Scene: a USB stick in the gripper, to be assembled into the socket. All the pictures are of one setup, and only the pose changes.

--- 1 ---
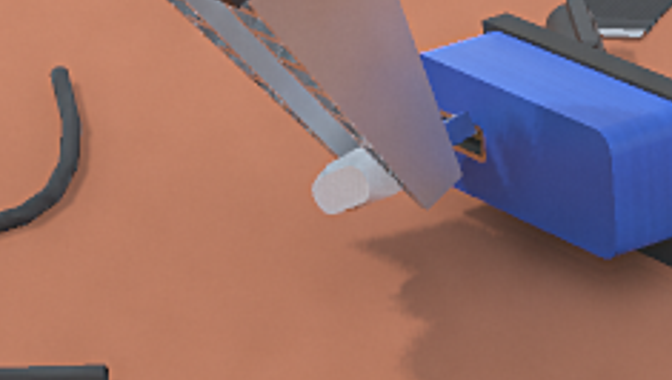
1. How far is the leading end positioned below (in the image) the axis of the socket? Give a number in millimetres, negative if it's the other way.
-1.6
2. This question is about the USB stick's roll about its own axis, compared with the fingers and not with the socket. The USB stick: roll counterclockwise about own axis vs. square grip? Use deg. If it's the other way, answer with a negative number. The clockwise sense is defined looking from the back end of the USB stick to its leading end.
27
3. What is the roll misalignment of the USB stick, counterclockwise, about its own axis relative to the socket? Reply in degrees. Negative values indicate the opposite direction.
27
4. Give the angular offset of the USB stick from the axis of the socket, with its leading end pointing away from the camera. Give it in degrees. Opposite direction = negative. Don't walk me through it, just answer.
18
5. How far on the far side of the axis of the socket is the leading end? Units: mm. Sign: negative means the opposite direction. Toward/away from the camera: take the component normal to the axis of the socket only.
-0.7
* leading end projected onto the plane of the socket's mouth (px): (461, 127)
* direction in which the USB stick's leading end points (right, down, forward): [0.58, -0.36, 0.73]

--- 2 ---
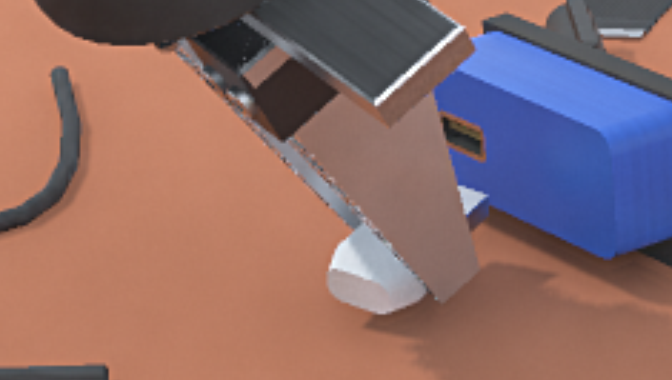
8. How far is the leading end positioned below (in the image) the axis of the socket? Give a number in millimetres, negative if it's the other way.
10.0
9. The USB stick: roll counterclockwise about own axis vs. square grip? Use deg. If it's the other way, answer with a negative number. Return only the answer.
-2
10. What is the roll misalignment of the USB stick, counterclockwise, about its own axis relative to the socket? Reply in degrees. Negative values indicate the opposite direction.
-10
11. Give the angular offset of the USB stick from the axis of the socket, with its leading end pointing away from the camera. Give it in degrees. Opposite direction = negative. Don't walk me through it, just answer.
14
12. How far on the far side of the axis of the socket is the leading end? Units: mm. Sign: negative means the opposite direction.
-9.6
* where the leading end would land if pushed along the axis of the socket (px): (505, 180)
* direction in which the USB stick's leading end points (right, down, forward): [0.54, -0.54, 0.65]

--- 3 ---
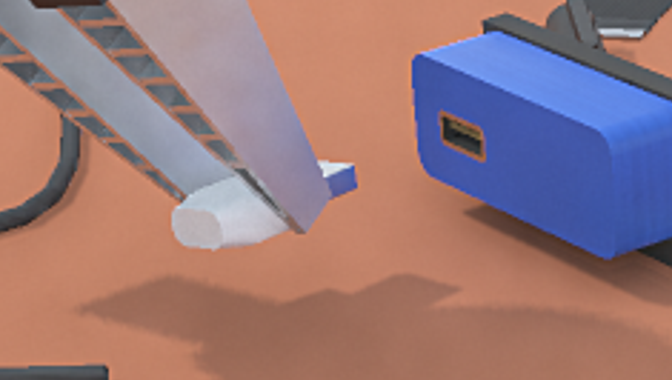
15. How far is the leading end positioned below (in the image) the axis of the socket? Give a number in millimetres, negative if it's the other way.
-0.4
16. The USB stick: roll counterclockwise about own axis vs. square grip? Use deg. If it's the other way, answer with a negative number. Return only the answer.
-4
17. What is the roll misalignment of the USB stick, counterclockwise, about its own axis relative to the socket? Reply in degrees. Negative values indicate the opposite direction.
9
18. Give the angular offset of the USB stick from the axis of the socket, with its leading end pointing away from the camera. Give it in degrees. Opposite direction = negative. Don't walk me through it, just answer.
10
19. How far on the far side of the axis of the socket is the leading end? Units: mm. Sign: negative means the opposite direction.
-2.9
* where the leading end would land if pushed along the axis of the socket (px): (469, 131)
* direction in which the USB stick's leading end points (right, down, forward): [0.70, -0.32, 0.64]

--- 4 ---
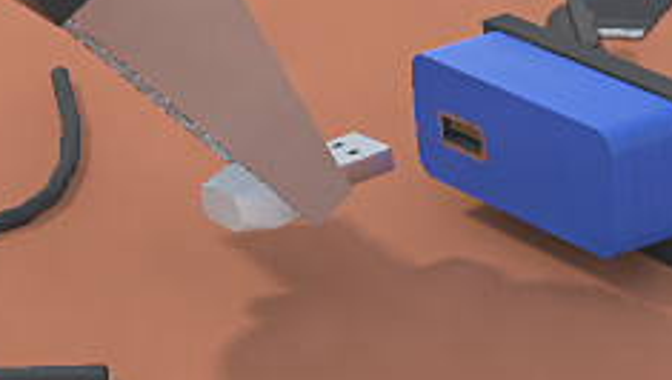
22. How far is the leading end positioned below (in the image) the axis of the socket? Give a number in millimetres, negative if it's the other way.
-2.2
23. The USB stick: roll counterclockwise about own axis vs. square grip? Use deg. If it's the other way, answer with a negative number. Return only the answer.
-2
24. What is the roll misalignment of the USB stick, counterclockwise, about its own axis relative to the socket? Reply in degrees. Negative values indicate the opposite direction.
3
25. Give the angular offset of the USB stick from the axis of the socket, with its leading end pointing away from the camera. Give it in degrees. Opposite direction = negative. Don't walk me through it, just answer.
-1
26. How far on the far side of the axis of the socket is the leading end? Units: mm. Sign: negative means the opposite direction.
-3.5
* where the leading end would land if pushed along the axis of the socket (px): (468, 121)
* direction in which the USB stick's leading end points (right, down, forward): [0.81, -0.33, 0.48]

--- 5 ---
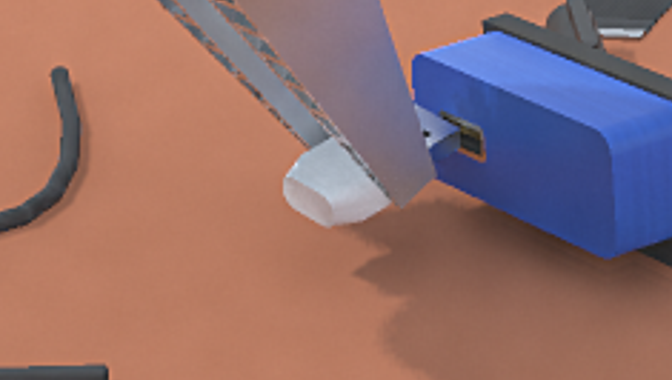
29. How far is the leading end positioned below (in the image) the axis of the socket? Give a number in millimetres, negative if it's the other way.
-3.1
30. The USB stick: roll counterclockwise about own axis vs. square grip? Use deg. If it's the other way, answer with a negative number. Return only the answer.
-13
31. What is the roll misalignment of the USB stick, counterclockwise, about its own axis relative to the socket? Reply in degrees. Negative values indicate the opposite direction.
-12
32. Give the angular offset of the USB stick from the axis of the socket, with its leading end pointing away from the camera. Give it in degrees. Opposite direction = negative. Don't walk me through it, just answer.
5
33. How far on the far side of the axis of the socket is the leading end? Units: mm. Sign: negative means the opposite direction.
4.8
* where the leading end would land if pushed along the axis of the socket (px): (444, 123)
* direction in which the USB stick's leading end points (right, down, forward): [0.71, -0.45, 0.54]

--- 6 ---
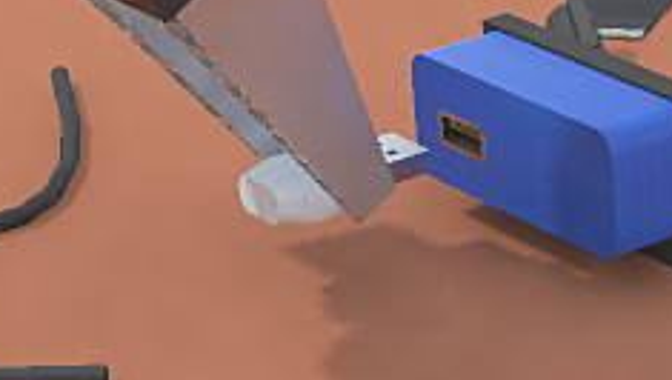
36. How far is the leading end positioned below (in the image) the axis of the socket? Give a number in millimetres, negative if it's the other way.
0.0
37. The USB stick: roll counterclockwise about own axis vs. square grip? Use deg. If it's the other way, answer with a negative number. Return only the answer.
0
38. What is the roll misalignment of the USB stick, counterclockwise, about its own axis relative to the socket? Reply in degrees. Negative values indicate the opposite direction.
0
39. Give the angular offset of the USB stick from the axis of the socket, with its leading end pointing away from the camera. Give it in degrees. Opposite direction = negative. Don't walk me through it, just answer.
0
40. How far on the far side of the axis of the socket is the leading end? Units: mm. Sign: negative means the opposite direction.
0.0
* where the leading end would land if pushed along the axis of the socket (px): (462, 136)
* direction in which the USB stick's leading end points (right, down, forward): [0.82, -0.29, 0.50]

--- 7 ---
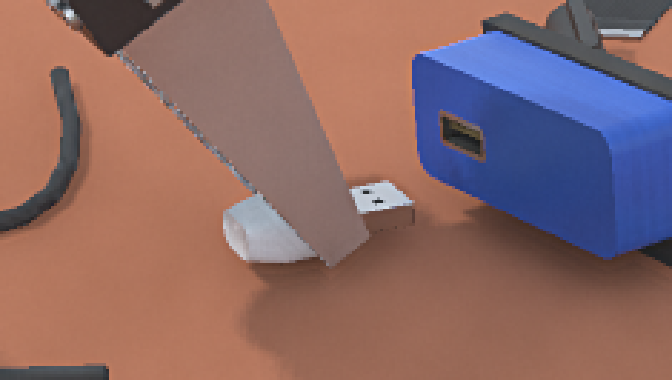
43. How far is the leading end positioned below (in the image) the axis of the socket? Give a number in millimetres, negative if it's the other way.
8.1
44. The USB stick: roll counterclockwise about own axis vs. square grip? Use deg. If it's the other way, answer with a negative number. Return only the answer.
-1
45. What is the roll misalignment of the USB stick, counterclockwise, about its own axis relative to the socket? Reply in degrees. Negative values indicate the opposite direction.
-1
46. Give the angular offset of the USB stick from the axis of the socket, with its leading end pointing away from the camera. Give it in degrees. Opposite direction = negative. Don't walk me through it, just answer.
-10
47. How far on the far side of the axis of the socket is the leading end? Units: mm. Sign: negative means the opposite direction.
11.6
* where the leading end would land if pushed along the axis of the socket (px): (444, 188)
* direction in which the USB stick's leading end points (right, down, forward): [0.92, -0.20, 0.35]

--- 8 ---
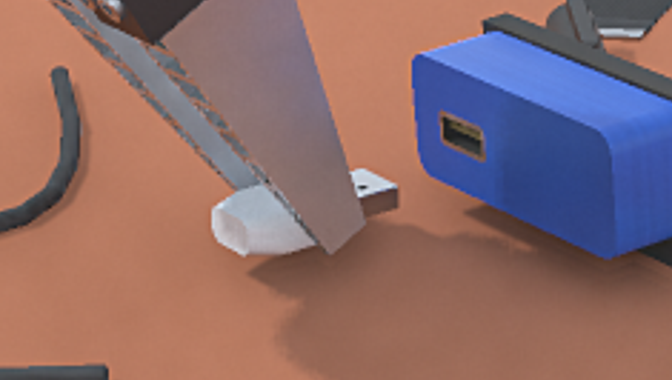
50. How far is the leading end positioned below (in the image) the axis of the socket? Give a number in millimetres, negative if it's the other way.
4.5
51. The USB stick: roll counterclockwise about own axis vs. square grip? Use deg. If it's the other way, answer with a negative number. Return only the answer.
0
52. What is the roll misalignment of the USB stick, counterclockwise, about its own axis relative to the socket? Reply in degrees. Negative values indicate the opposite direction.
0
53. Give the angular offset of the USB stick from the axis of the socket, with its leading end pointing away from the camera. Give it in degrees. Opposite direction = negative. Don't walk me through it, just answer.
0
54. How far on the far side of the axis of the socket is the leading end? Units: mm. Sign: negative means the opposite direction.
14.3
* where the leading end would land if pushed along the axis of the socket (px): (431, 171)
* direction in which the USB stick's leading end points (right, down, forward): [0.82, -0.26, 0.50]
